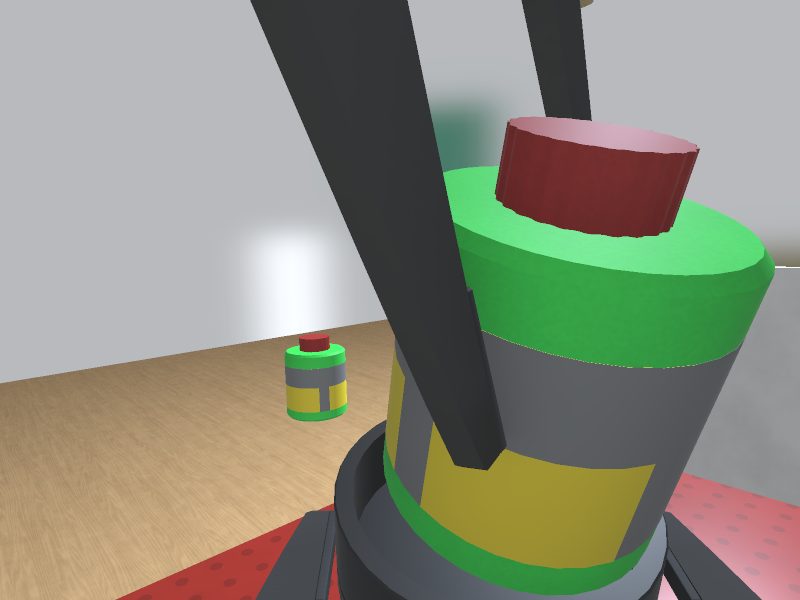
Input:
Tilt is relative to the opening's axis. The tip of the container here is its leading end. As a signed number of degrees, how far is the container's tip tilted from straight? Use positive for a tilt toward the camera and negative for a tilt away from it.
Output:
-6.6°
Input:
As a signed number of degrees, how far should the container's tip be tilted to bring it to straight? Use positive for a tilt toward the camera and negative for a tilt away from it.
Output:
+6.6°
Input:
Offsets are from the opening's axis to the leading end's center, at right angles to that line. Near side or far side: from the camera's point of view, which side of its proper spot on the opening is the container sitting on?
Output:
Near side
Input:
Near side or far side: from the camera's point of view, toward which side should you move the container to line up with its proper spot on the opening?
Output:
Far side
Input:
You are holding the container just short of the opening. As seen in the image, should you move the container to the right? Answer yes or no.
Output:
No
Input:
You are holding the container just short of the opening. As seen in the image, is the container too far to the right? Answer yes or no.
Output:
Yes
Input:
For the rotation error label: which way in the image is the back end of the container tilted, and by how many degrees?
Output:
Right, 6.8°
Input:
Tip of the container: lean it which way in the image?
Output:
Right
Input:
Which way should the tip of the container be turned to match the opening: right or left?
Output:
Right
